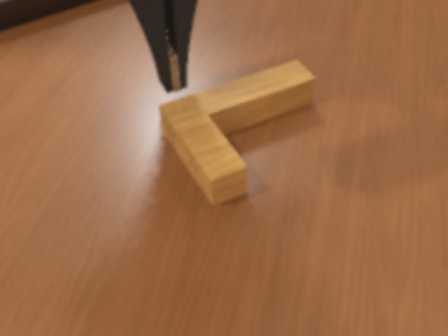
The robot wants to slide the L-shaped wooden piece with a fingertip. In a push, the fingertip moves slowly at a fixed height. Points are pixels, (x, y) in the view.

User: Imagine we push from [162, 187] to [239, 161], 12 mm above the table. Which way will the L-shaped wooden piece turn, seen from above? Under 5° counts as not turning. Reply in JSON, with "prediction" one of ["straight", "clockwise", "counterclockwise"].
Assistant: {"prediction": "counterclockwise"}
